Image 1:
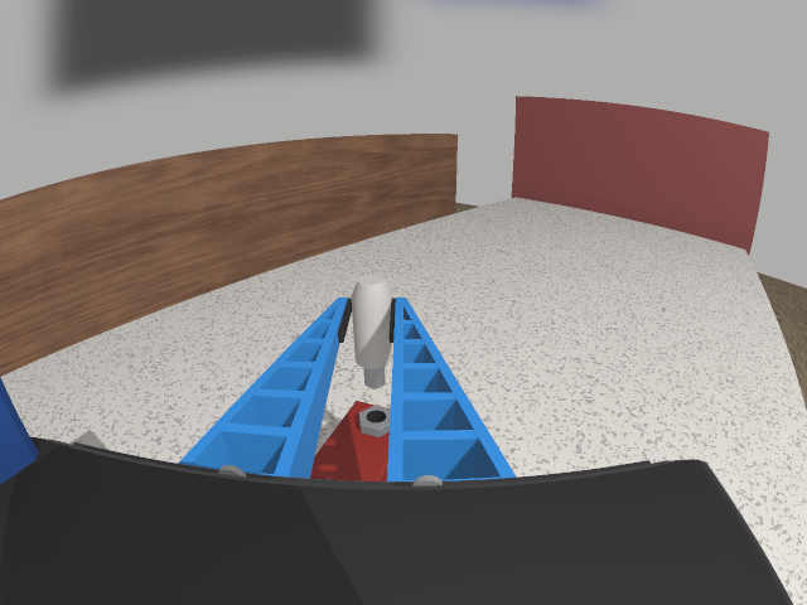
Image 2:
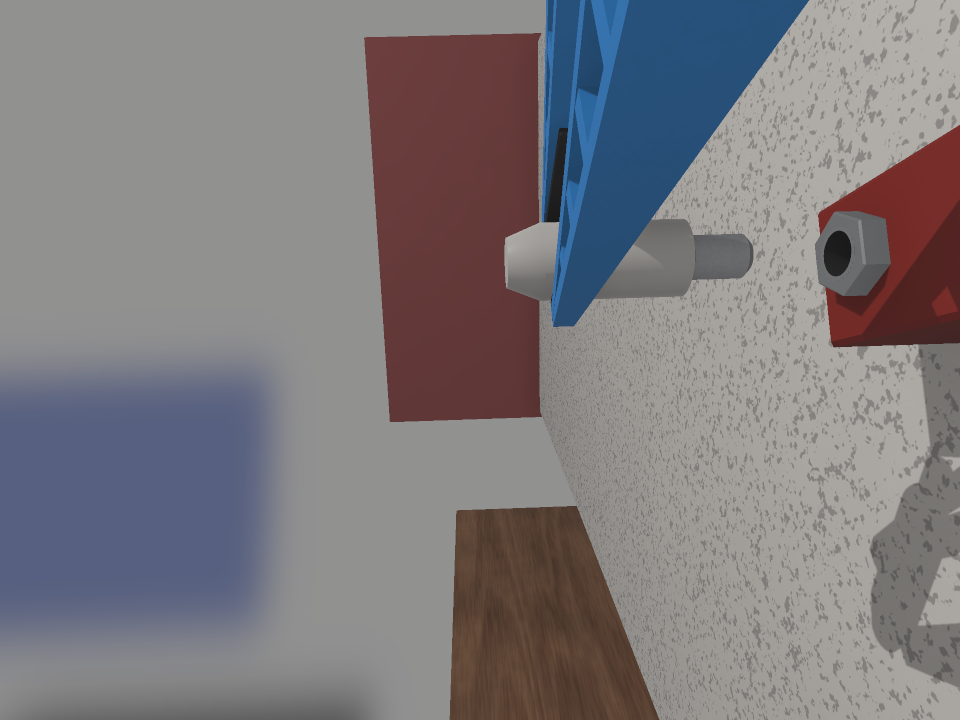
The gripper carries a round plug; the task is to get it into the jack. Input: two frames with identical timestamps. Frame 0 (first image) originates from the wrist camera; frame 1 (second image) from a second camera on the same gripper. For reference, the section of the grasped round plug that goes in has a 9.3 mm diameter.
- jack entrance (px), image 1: (376, 416)
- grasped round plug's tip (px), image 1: (374, 384)
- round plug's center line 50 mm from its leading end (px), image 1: (370, 281)
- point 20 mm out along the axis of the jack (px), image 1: (374, 383)
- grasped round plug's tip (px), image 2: (746, 256)
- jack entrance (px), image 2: (837, 253)
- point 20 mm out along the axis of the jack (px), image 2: (743, 256)
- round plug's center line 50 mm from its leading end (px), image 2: (510, 263)
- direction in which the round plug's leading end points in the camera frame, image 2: [1.00, -0.03, 0.02]
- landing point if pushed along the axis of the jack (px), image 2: (837, 253)
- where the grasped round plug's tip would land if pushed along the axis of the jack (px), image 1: (376, 416)
